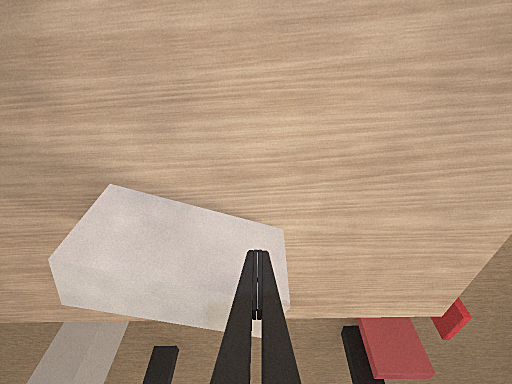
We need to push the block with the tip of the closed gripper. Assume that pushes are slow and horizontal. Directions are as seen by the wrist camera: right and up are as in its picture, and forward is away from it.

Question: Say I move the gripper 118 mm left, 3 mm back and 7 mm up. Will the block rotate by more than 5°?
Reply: No
